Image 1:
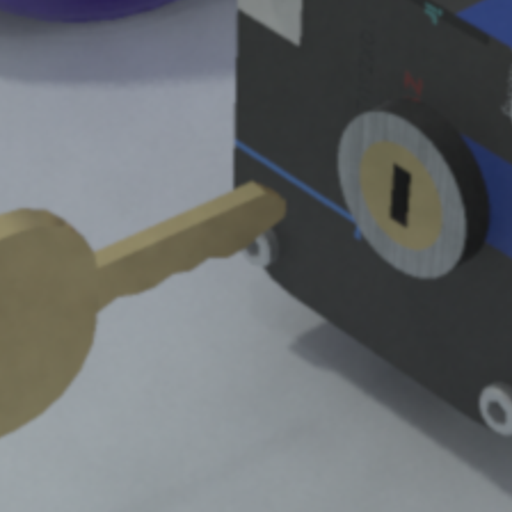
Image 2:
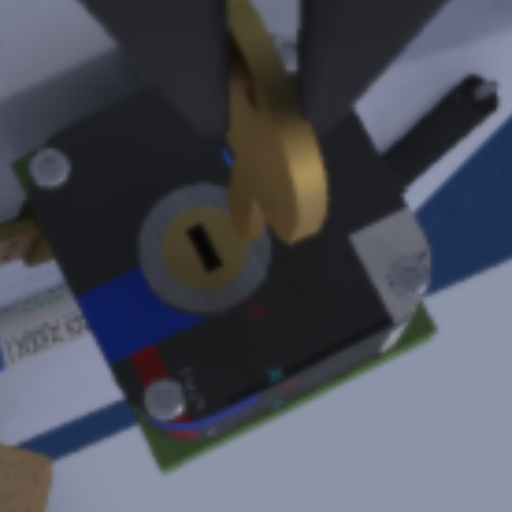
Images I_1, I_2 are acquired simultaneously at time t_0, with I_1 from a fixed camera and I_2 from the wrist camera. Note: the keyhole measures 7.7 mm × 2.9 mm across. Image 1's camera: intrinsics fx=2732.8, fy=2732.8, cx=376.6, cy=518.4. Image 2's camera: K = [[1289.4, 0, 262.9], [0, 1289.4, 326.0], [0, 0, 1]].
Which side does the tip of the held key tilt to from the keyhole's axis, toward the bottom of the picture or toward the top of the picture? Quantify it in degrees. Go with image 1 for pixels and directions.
3° down
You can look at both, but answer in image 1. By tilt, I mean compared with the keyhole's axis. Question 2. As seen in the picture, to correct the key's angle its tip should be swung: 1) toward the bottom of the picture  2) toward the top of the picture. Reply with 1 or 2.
2
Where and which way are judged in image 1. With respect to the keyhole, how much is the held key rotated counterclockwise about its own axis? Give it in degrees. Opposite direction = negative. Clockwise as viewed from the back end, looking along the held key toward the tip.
-3
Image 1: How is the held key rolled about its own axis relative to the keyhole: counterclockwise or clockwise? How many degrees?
3° clockwise
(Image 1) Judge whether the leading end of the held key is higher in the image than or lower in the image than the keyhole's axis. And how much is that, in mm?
6 mm higher
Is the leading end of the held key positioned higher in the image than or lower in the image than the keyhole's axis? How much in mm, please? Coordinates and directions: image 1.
6 mm higher
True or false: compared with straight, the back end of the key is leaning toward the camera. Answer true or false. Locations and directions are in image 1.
false
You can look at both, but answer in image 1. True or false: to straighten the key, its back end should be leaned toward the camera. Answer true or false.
true
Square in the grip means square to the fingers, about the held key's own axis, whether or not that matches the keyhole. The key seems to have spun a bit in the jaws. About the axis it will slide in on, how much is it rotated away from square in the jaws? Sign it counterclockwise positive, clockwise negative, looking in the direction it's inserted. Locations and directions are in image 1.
24°
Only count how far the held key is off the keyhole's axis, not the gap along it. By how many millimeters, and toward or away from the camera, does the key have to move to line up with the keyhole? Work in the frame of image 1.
2 mm toward the camera.
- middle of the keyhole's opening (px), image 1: (400, 195)
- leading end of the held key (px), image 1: (278, 203)
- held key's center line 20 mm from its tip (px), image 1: (131, 269)
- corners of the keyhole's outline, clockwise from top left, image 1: (393, 161), (411, 173), (407, 229), (389, 217)
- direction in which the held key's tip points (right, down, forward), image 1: [0.76, -0.41, 0.50]
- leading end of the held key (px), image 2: (241, 223)
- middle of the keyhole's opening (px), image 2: (204, 247)
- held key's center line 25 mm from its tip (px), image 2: (252, 162)
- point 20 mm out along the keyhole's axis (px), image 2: (198, 211)
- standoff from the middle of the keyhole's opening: 14 mm
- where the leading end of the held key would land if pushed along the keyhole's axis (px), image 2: (242, 248)
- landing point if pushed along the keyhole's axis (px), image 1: (369, 155)
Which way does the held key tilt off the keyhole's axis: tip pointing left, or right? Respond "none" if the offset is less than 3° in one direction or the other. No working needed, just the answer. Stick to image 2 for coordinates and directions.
left
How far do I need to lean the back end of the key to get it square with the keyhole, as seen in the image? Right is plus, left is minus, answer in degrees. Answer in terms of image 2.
-4°
